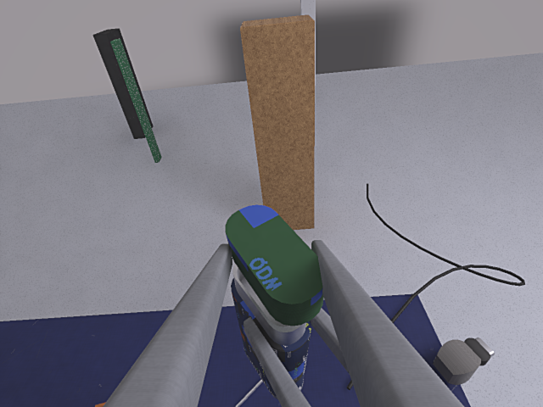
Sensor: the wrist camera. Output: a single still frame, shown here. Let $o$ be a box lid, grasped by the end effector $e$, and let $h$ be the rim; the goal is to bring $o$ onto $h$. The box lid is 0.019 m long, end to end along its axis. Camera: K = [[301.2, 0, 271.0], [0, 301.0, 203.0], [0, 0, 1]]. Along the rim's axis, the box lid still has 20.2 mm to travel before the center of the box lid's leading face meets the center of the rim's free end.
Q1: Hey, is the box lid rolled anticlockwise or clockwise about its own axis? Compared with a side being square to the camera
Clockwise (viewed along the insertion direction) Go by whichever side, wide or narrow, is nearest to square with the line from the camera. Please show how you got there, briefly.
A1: Across its leading end, its midline runs from [250, 286] to [296, 258]
Square to the camera, that would run from [247, 275] to [301, 269]
So it's rolled about 29° anticlockwise
Final answer: anticlockwise
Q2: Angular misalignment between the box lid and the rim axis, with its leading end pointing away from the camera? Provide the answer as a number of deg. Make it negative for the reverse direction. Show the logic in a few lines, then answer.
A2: Leading end at [274, 272]
10 mm back along its center line: [273, 260]
If it were straight, that would be at [273, 259]
The difference has a component of 0.5 px nearer to the camera
At about 1.88 px/mm, that's 0.5 / 1.88 = 0.3 mm
Its tail end leans asin(0.3 / 10) = 2° that way, so its leading end points further from the camera
Final answer: 2
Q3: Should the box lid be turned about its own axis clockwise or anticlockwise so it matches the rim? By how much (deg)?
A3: anticlockwise, 3°
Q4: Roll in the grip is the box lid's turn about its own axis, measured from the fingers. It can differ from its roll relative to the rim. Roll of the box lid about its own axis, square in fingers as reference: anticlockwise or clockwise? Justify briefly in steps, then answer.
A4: Across its leading end, its midline runs from [250, 286] to [296, 258]
Square in the fingers, that would run from [247, 274] to [301, 270]
So it's rolled about 31° anticlockwise
Final answer: anticlockwise
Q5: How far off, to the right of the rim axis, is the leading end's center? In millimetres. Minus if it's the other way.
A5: 3.5
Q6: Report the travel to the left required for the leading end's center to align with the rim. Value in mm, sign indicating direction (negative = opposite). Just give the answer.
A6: 3.5
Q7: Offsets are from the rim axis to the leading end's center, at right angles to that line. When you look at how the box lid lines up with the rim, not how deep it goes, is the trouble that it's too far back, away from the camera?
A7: No
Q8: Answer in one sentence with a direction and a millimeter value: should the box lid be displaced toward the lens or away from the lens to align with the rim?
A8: It should be displaced 3.3 mm away from the lens.
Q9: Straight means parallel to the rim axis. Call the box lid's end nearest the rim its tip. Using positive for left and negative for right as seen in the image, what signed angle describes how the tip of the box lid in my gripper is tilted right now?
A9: -2°
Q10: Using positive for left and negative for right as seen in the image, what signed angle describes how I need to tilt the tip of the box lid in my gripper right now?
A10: 2°
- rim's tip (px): [267, 289]
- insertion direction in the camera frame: [0.02, 0.72, 0.69]
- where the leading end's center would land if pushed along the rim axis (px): [275, 294]
